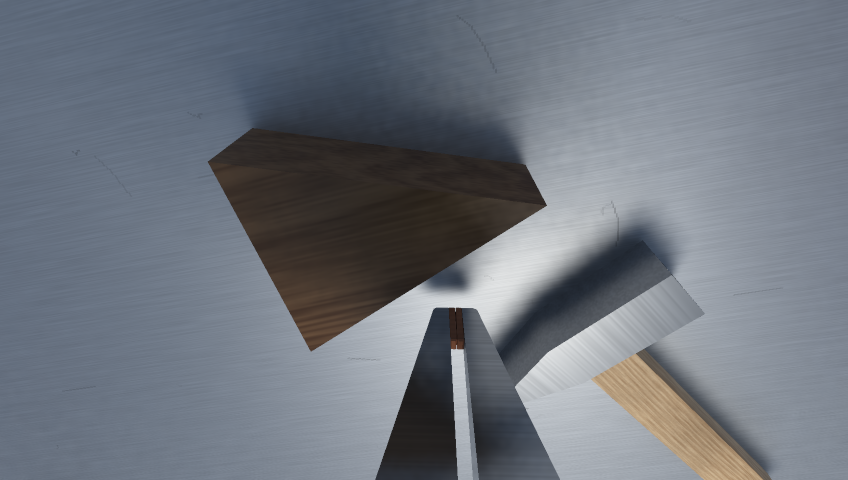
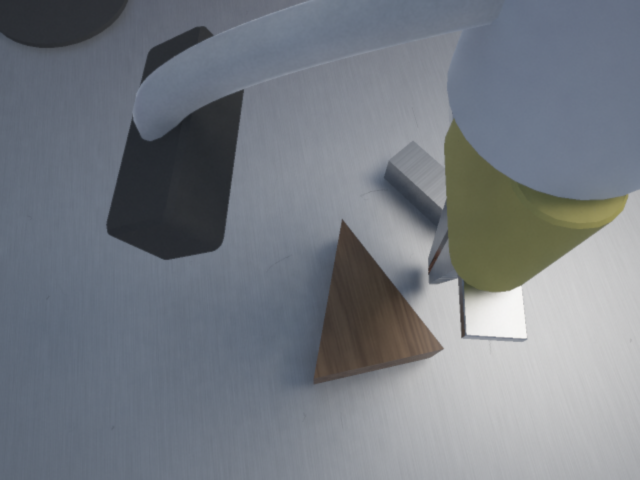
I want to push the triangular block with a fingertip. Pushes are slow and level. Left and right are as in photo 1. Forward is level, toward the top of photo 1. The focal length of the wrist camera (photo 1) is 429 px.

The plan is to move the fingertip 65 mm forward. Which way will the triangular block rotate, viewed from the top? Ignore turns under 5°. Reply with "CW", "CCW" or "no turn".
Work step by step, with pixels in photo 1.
The push goes from (454, 311) to (463, 140).
In photo 1, it goes mostly up.
The center of mass is at (361, 223). Projected to the push's height, it's at (364, 213).
The push's line passes right of the center of mass.
Pushing up, right of the center of mass, turns it counterclockwise.
Answer: CCW
